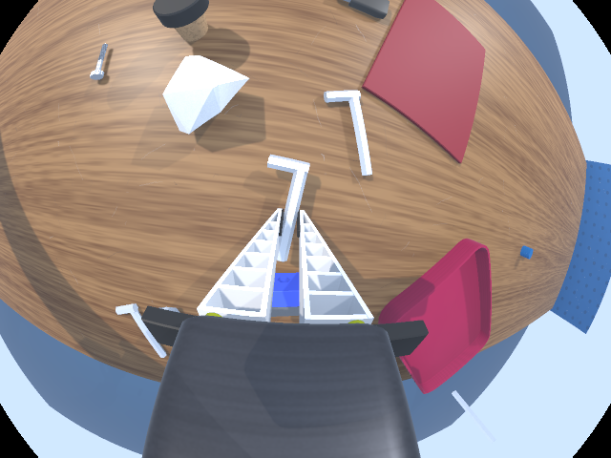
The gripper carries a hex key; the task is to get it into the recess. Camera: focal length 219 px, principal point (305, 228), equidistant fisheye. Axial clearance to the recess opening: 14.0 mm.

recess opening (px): (283, 279)
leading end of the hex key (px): (280, 260)
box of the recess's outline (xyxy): [277, 276, 290, 282]
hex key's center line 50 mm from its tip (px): (299, 176)
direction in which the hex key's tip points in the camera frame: [-0.23, 0.97, 0.12]
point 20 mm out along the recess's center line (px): (284, 249)
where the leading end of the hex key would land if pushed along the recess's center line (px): (280, 280)
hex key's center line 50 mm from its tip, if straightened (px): (282, 173)
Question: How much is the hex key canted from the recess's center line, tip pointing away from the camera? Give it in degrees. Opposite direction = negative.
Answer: -6
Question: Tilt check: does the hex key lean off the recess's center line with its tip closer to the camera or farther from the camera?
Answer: closer
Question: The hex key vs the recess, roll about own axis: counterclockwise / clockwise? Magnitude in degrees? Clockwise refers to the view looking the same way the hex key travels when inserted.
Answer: Hard to tell from this view: somewhere between 15 degrees clockwise and 21 degrees counterclockwise. I'd look again from closer, or from another side.
